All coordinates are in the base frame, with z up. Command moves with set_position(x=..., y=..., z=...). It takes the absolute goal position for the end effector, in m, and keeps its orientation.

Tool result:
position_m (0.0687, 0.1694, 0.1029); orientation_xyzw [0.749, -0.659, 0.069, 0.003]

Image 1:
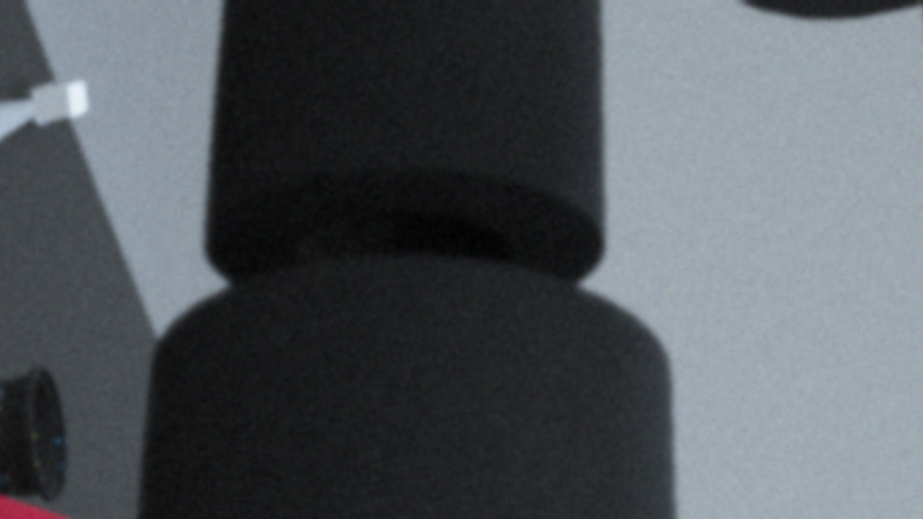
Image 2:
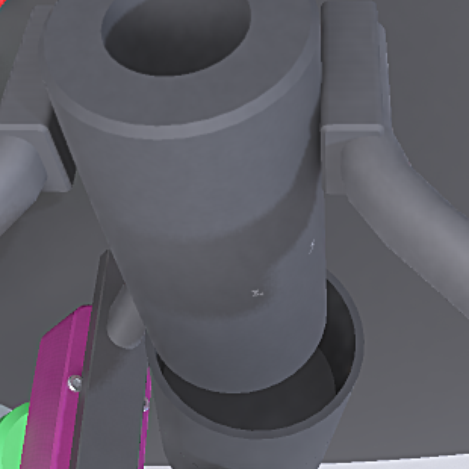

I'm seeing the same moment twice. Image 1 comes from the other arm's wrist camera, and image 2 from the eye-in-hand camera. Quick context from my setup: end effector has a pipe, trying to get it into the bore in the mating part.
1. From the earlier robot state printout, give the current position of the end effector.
(0.0687, 0.1694, 0.1029)
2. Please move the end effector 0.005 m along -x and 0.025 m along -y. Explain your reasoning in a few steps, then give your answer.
Now at (0.0687, 0.1694, 0.1029)
Move by (-0.0050, -0.0250, 0.0000)
x: 0.0687 - 0.0050 = 0.0637
y: 0.1694 - 0.0250 = 0.1444
z: 0.1029 + 0.0000 = 0.1029
Answer: set_position(x=0.0637, y=0.1444, z=0.1029)
